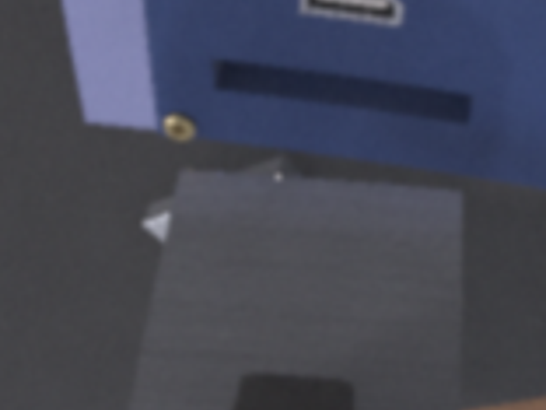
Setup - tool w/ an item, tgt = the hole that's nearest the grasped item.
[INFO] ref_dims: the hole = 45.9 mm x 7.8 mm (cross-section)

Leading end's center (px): [320, 192]
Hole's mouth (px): [341, 90]
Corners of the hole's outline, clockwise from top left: [212, 58], [476, 95], [468, 125], [213, 89]
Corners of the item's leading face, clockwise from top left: [180, 169], [462, 190], [457, 216], [184, 196]
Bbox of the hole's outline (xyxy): [212, 58, 476, 125]
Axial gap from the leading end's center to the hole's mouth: 23.3 mm
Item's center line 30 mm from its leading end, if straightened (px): [290, 355]
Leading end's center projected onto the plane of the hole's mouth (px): [340, 89]
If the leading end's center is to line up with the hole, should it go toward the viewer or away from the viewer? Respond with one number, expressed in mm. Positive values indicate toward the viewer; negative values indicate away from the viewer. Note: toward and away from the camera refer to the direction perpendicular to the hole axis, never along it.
-0.3
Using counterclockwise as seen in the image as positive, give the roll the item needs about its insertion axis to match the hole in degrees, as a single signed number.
-1.9
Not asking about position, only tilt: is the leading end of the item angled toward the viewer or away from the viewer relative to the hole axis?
Away
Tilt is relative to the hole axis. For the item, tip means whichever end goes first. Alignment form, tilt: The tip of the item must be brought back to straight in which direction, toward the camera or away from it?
The tip must be brought back 2.0° toward the camera.
